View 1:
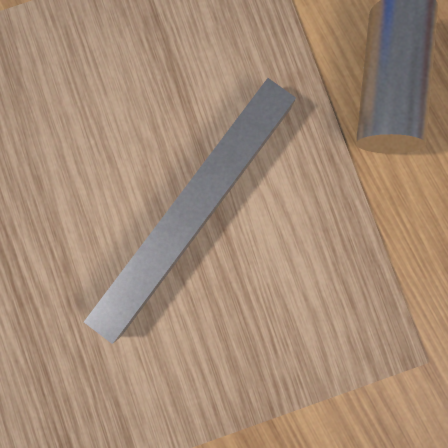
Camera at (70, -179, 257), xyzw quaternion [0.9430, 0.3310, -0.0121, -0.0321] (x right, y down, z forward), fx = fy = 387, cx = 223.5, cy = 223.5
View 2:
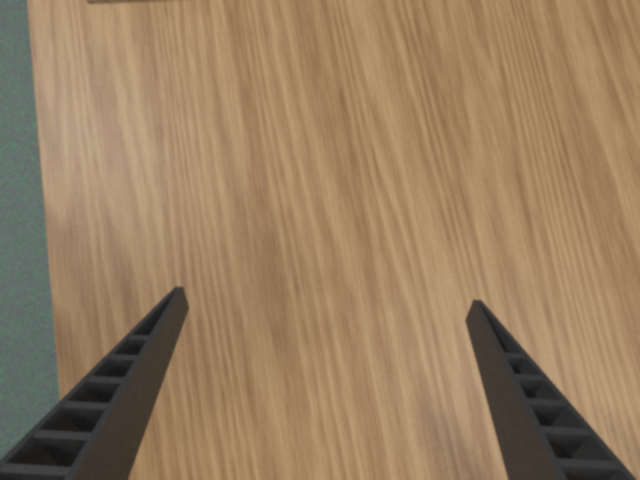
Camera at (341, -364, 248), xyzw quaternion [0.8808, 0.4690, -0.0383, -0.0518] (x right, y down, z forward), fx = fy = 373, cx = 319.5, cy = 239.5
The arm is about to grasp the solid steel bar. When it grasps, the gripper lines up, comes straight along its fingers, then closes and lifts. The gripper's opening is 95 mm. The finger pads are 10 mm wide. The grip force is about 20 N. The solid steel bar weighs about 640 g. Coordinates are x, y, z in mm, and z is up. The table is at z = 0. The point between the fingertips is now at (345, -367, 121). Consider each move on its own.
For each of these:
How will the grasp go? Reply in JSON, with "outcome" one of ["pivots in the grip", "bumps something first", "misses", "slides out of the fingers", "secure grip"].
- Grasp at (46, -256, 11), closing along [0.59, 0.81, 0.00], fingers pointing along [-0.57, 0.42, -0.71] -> {"outcome": "slides out of the fingers"}
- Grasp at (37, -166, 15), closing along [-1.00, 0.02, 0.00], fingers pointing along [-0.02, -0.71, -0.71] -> {"outcome": "secure grip"}
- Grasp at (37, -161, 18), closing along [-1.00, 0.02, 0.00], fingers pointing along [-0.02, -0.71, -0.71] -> {"outcome": "secure grip"}
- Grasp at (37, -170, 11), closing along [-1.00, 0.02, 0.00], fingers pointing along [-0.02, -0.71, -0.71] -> {"outcome": "secure grip"}
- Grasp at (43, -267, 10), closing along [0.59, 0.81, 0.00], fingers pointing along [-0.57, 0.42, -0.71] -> {"outcome": "slides out of the fingers"}
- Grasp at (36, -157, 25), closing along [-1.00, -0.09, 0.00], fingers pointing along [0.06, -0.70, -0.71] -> {"outcome": "misses"}
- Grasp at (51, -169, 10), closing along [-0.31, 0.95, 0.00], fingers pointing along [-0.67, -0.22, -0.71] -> {"outcome": "bumps something first"}
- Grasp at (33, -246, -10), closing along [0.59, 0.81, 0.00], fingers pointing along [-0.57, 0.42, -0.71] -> {"outcome": "bumps something first"}
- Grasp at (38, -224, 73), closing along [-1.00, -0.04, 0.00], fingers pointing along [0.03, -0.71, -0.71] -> {"outcome": "misses"}
